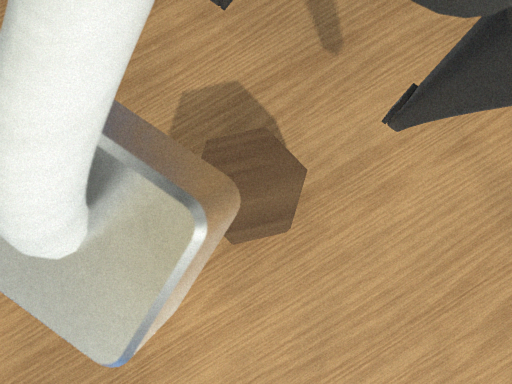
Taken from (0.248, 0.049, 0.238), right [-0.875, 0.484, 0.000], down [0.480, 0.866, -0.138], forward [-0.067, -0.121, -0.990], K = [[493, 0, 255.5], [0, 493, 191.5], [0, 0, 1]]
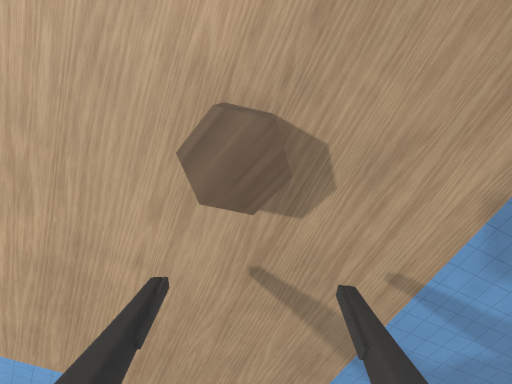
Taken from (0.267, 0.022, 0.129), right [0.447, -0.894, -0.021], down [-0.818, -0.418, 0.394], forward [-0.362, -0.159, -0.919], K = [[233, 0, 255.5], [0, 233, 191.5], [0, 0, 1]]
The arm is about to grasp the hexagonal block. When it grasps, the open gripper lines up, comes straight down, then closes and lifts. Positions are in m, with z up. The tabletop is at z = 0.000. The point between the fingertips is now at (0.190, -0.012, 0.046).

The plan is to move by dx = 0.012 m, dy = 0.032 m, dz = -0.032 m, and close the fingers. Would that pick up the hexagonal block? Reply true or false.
false

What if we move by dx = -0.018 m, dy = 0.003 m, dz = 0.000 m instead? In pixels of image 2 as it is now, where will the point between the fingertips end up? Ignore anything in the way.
(230, 308)

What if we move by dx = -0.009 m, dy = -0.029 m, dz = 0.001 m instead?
(296, 318)
